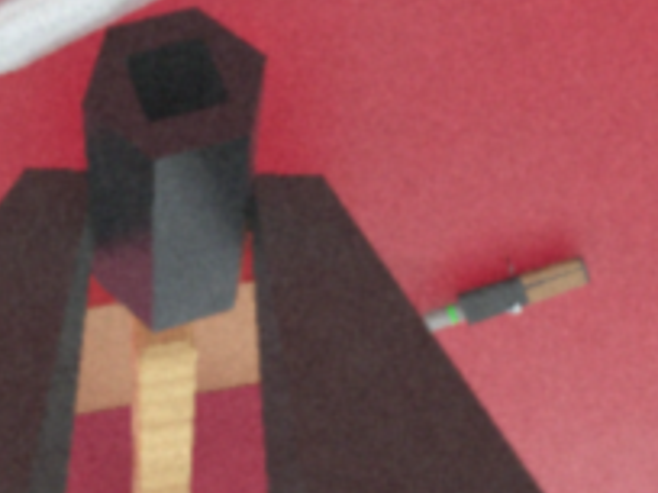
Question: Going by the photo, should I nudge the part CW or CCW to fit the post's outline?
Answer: Nudge it 8° CW.

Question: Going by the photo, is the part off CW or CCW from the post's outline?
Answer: It's off 8° CCW.

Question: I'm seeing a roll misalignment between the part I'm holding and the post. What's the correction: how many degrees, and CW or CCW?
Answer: 8° CW

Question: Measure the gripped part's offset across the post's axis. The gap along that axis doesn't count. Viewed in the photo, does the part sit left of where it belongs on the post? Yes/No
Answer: No

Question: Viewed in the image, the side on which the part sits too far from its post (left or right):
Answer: Right

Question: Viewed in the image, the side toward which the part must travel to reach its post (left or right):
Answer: Left

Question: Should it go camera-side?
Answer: No.
